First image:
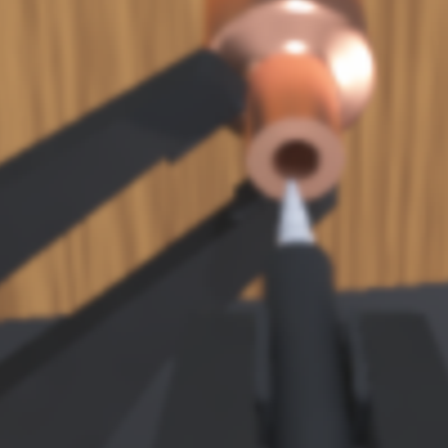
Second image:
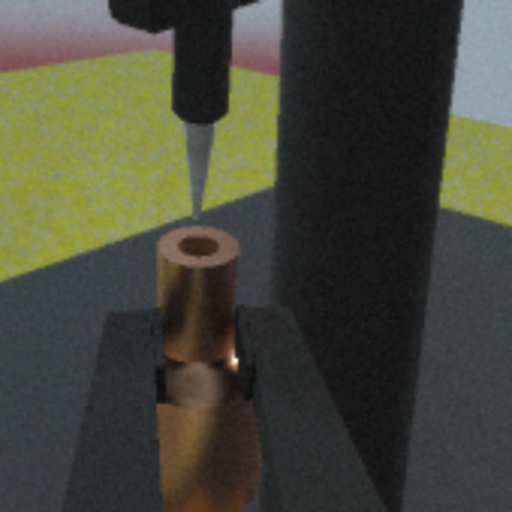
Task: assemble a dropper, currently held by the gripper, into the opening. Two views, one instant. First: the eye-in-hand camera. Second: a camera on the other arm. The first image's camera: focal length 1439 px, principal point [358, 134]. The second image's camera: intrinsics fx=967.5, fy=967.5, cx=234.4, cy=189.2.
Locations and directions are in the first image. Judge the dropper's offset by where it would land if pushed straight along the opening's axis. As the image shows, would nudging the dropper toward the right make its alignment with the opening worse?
No
